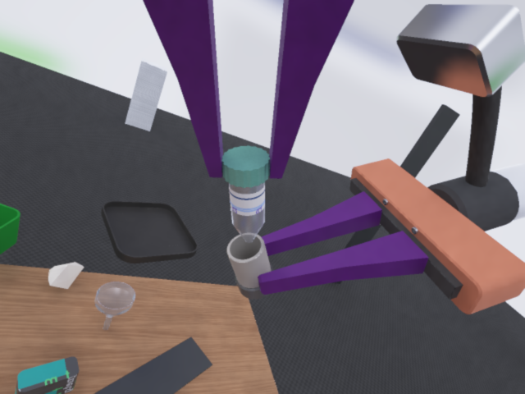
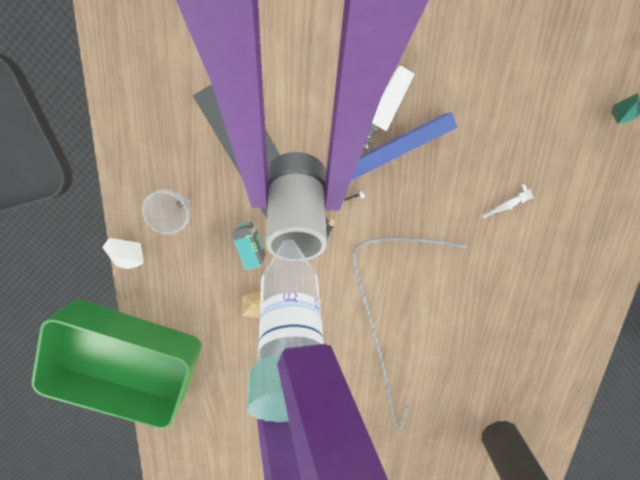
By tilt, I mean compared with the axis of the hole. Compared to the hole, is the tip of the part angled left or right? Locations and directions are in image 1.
Left.
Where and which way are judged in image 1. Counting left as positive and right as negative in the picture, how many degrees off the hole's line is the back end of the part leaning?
-10°
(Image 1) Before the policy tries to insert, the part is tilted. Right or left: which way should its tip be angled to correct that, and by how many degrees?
Right, 10 degrees
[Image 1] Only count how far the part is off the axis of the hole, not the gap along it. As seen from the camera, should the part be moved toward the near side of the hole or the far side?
near
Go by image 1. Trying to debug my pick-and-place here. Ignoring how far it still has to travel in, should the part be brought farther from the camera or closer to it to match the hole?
Closer
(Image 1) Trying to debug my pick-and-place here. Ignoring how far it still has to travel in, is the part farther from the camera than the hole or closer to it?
Farther
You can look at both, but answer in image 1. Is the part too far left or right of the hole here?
right
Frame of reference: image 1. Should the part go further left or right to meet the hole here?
left
